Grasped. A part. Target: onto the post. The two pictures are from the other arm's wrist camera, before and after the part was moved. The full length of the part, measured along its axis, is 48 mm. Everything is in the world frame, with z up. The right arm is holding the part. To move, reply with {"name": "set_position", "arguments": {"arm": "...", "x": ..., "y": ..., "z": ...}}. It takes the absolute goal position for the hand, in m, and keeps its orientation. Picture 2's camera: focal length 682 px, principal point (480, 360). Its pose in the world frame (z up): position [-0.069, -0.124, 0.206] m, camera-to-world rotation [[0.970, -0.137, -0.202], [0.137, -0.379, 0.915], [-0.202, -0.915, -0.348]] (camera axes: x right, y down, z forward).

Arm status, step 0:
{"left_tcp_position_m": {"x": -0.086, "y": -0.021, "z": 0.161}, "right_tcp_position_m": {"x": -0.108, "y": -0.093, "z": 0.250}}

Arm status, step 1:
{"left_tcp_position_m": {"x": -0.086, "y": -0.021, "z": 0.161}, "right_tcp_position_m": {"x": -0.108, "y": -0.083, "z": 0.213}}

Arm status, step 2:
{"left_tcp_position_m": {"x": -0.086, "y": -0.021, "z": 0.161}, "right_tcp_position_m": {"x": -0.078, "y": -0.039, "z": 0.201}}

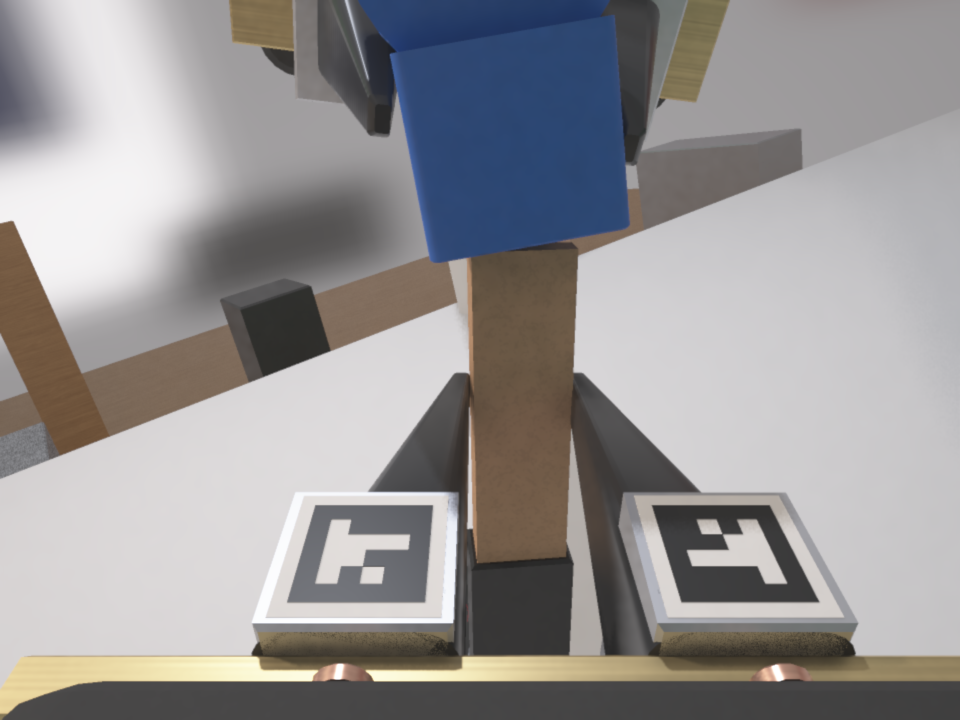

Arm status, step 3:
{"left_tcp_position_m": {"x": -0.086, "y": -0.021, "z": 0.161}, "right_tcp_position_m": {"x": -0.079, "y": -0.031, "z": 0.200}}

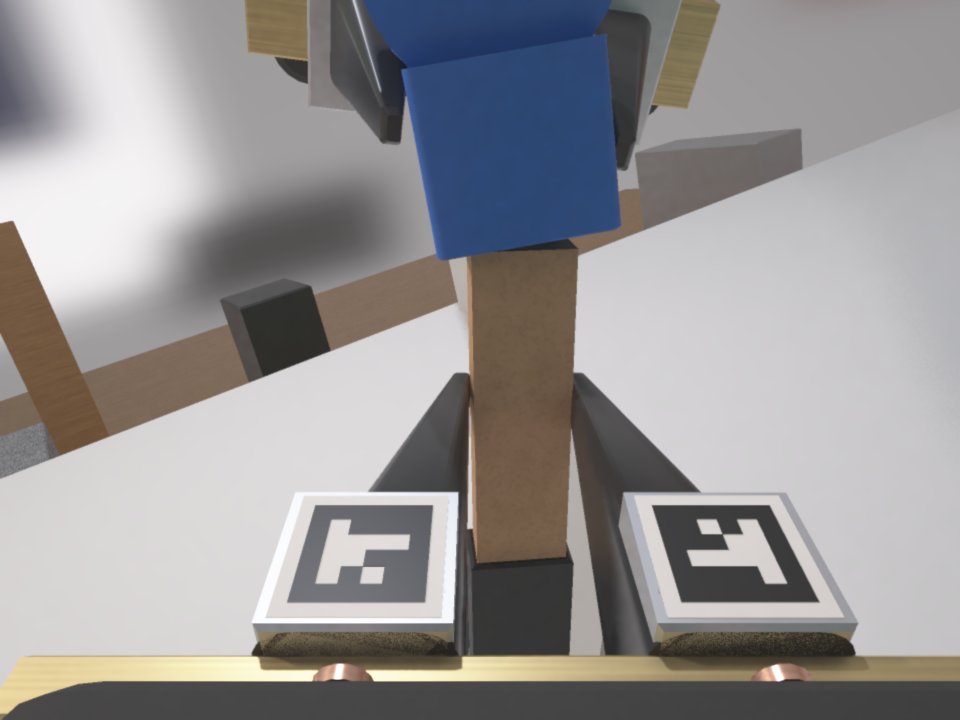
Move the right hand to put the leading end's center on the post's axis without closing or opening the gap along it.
{"name": "set_position", "arguments": {"arm": "right", "x": -0.079, "y": -0.031, "z": 0.200}}
